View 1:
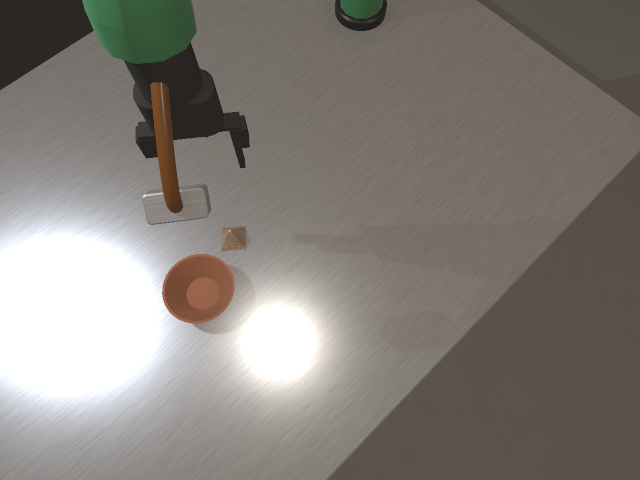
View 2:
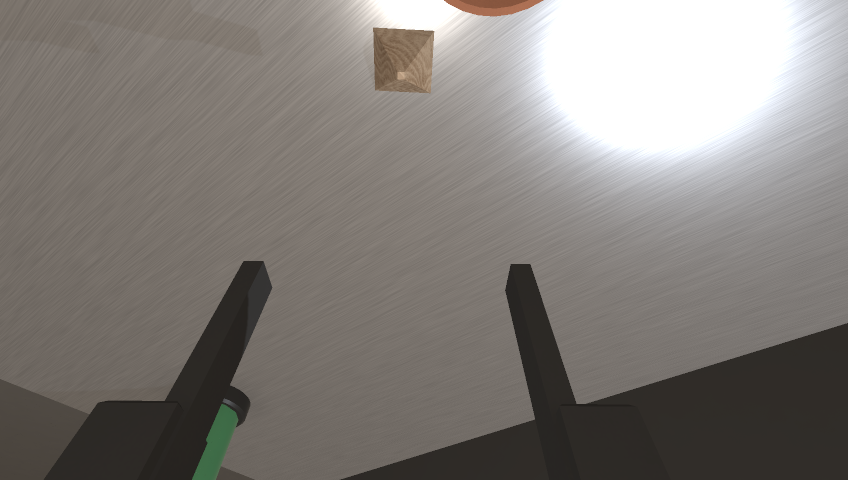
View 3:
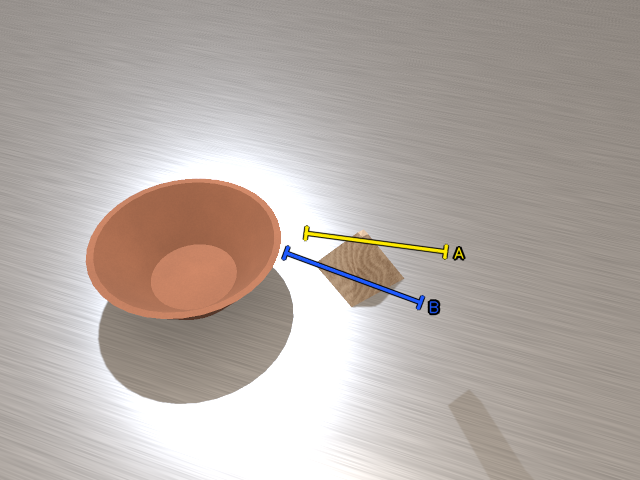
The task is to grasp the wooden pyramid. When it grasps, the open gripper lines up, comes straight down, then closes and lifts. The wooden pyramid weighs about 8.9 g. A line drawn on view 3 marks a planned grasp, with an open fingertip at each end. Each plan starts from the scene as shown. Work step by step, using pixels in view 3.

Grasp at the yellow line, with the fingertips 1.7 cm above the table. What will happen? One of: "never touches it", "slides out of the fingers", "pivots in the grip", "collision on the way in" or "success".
Open fingertips: (306, 233) and (445, 251)
Way in: clear.
The fingers overlap it by 1.3 cm from their tips.
They meet a corner or a slope.
That's too steep for friction to hold.
Answer: slides out of the fingers

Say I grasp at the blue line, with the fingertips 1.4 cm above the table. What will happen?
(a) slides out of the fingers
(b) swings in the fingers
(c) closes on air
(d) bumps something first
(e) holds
Open fingertips: (285, 252) and (420, 302)
Way in: a finger hits the bowl at (279, 236).
Answer: d
